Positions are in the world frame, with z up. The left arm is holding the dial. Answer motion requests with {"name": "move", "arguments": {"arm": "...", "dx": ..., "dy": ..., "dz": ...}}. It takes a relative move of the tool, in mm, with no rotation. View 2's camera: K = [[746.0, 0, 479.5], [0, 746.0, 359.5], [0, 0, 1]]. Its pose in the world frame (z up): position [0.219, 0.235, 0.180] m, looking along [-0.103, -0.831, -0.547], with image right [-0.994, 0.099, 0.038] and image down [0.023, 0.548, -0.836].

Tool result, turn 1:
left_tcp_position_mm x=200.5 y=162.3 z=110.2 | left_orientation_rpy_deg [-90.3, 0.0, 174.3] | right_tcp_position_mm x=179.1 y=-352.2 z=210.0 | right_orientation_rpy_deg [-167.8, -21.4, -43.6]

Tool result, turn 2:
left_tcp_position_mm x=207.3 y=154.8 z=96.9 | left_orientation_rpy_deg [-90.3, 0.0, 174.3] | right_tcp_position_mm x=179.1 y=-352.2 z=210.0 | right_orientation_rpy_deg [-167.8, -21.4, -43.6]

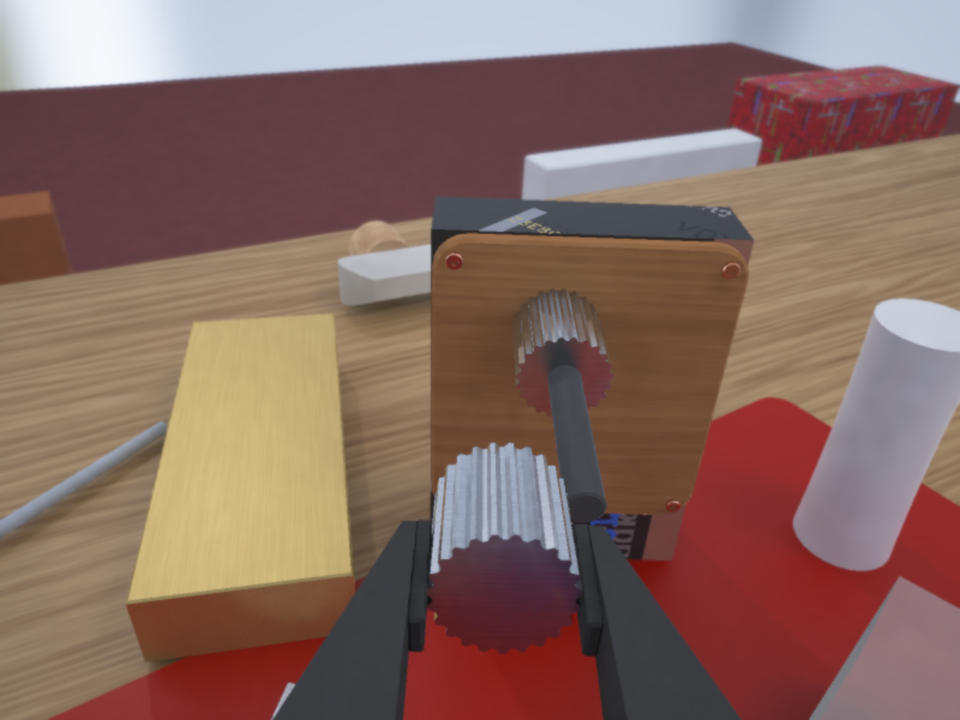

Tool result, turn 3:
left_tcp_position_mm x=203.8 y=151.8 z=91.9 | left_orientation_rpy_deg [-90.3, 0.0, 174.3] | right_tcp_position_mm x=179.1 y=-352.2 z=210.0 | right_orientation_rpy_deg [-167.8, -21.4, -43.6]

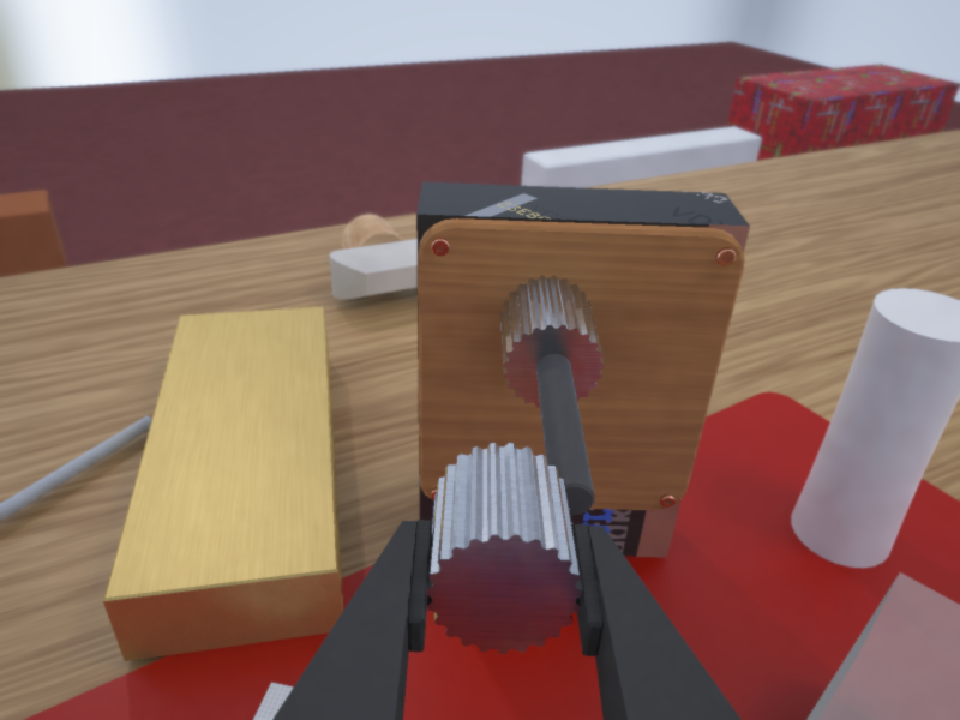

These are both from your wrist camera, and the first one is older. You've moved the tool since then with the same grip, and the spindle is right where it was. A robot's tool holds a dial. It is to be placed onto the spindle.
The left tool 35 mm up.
{"name": "move", "arguments": {"arm": "left", "dx": 0.0, "dy": 0.0, "dz": 35.0}}
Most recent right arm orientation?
[-167.8, -21.4, -43.6]
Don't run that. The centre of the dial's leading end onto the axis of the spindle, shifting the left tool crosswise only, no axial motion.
{"name": "move", "arguments": {"arm": "left", "dx": -12.7, "dy": 1.3, "dz": -1.7}}
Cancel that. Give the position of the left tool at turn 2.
x=207.3 y=154.8 z=96.9
